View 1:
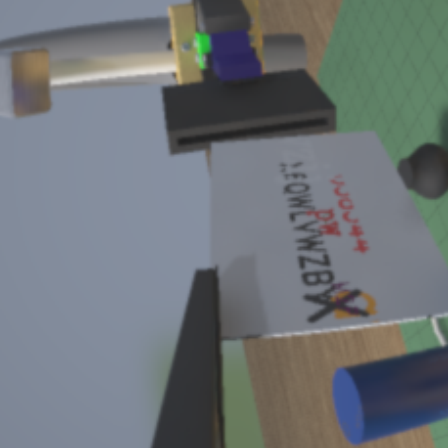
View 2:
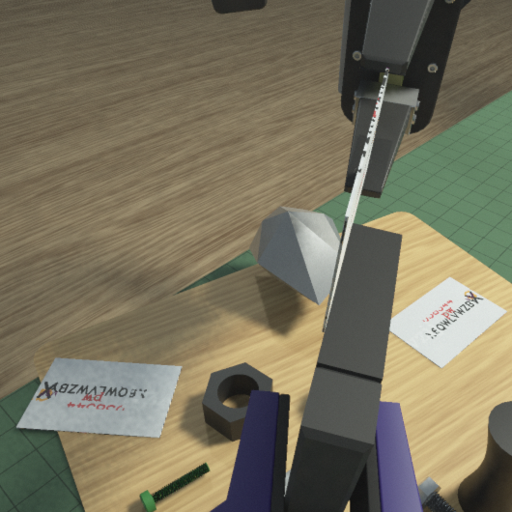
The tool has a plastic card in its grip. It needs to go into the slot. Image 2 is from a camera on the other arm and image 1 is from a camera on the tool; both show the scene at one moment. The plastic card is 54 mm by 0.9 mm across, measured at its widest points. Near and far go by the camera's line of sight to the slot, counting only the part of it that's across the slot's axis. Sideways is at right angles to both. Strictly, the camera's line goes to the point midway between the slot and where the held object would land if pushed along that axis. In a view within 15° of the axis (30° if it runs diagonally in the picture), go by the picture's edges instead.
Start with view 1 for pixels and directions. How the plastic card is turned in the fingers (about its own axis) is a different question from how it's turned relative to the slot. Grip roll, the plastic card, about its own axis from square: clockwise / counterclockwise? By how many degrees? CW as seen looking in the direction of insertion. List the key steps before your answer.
Across its tip, its midline runs from [215, 143] to [370, 131]
Square in the fingers, that would run from [215, 140] to [370, 135]
So it's rolled about 3° counterclockwise
Answer: Counterclockwise, 3°
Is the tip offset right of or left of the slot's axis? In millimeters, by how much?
Right, 11.1 mm
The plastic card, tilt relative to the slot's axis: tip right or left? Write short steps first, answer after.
Tip at [293, 137]
50 mm back along its center line: [317, 226]
If it were straight, that would be at [342, 222]
The difference has a component of 24.0 px left
At about 3.98 px/mm, that's 24.0 / 3.98 = 6.0 mm
Its tail end leans asin(6.0 / 50) = 7° that way, so its tip points right
Answer: Right
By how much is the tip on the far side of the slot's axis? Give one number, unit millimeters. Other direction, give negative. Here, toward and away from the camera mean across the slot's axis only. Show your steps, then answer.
View 1: tip at [293, 137], slot at [254, 131]
View 2: tip at [333, 283], slot at [349, 328]
Let g be the gap along the axis, d the offset away from view 1's camera, and s the offset to the right in view 1
s ≈ 11.1 mm
In view 1 it looks 7.2 mm out along the axis: 0.45 g + 0.89 d - 0.05 s = 7.2
In view 2 it looks 11.6 mm out along the axis: 0.76 g - 0.26 d - 0.6 s = 11.6
Solving: g = 23.0 mm, d = -2.9 mm
Answer: -2.9
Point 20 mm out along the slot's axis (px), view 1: [265, 156]
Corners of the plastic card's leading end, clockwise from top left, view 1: [215, 142], [370, 130], [370, 133], [215, 145]
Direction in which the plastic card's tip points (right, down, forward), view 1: [-0.07, -0.49, 0.87]
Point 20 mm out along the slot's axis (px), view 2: [361, 273]
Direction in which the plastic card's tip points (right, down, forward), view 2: [-0.23, 0.76, -0.61]
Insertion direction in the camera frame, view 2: [-0.21, 0.67, -0.71]
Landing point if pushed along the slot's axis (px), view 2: [316, 344]
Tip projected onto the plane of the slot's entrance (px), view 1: [278, 110]
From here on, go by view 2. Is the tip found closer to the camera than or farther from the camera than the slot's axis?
Farther
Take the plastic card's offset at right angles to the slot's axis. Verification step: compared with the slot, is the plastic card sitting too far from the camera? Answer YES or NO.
YES
